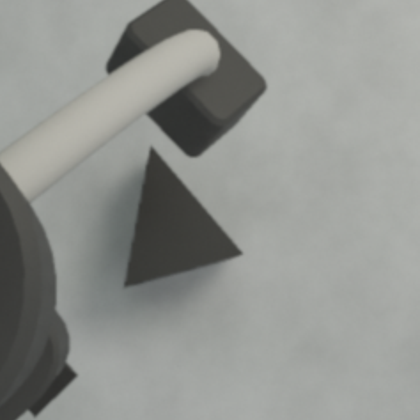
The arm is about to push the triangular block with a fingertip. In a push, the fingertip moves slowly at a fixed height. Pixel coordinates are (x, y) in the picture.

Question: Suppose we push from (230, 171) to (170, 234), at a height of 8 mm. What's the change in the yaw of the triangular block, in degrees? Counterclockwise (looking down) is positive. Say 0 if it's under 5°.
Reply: 0
